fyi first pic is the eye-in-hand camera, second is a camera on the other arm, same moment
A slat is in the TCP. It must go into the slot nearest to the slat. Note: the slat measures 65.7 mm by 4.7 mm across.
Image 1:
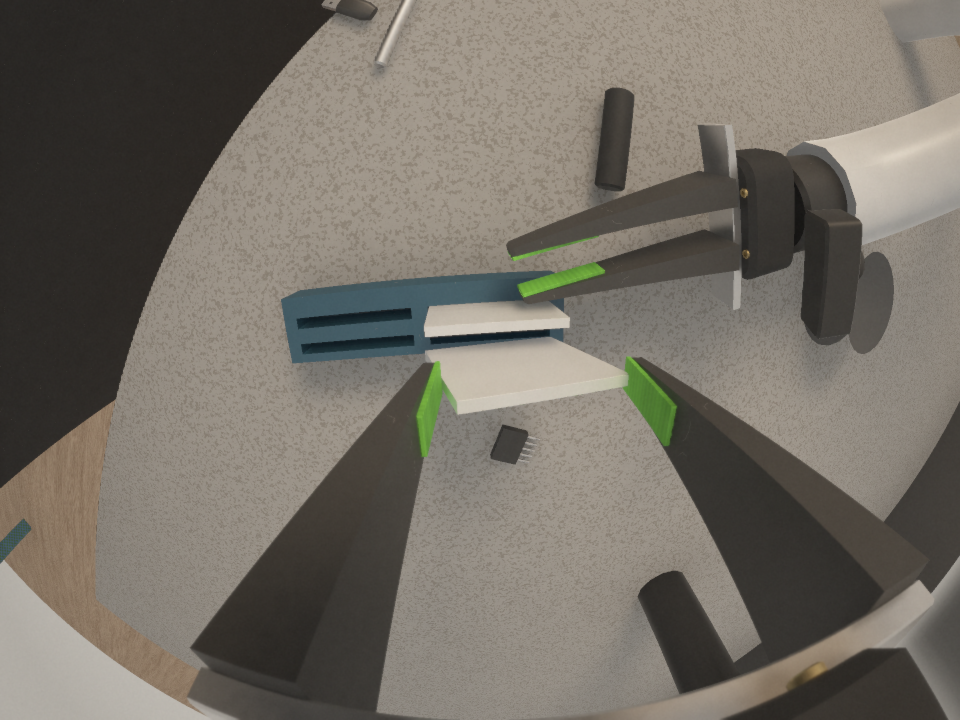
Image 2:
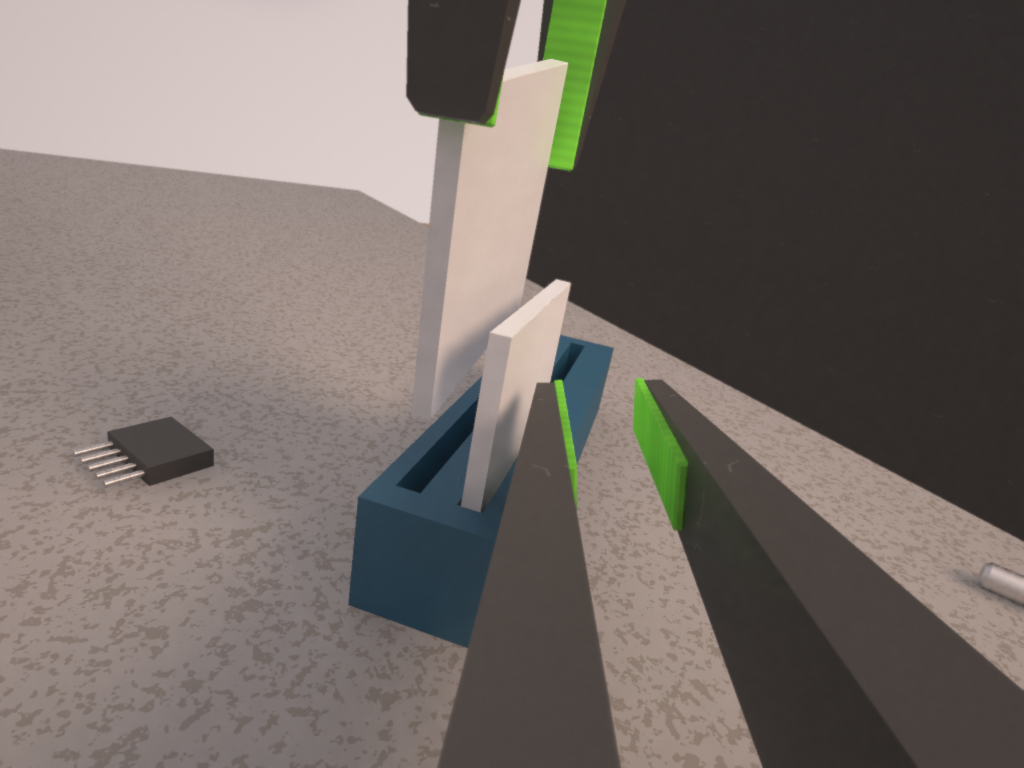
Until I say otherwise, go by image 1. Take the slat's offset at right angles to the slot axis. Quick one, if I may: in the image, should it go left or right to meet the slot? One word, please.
right

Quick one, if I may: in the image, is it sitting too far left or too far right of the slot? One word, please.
left

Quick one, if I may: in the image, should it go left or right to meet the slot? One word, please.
right

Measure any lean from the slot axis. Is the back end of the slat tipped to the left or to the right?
right
